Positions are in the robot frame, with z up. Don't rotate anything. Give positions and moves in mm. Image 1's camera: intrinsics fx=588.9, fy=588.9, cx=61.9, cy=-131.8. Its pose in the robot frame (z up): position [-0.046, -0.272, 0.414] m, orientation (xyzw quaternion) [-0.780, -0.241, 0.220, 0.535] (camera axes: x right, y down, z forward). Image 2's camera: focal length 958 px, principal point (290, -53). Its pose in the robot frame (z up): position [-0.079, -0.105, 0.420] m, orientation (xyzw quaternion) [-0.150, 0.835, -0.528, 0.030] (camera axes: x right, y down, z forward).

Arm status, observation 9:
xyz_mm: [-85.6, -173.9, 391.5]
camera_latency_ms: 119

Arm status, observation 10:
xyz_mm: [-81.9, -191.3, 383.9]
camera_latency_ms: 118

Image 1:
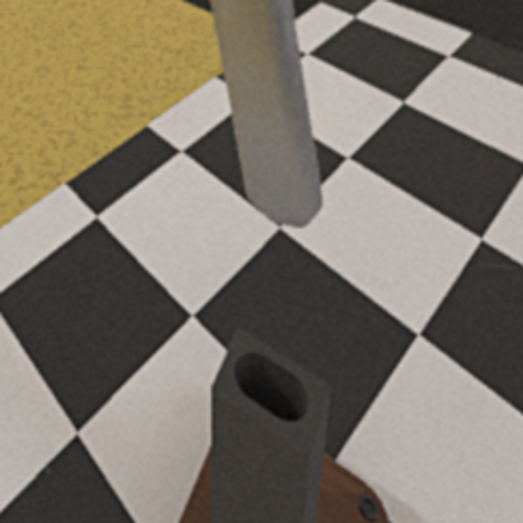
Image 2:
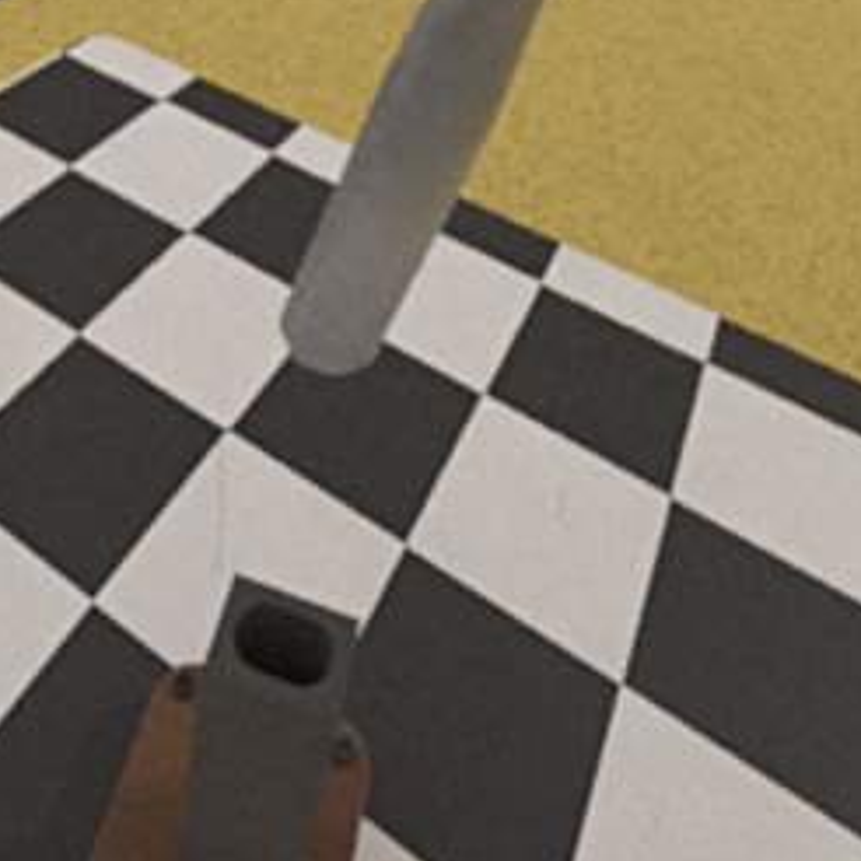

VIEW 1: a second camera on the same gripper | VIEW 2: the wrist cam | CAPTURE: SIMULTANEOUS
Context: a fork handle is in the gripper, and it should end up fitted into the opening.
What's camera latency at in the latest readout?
118 ms
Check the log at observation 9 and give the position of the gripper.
[-85.6, -173.9, 391.5]
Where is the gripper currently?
[-81.9, -191.3, 383.9]
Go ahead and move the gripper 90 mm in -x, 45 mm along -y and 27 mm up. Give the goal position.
[-171.9, -236.3, 410.9]
